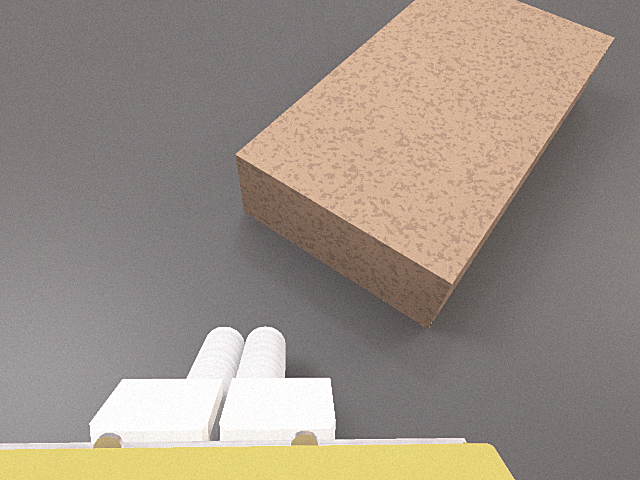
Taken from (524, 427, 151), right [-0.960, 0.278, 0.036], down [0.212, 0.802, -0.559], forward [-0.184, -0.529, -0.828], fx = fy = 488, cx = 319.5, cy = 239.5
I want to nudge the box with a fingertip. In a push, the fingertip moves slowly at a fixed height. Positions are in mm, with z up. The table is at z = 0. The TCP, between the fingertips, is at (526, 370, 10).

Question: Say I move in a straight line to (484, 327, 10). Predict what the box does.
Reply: It slides along with almost no turn.
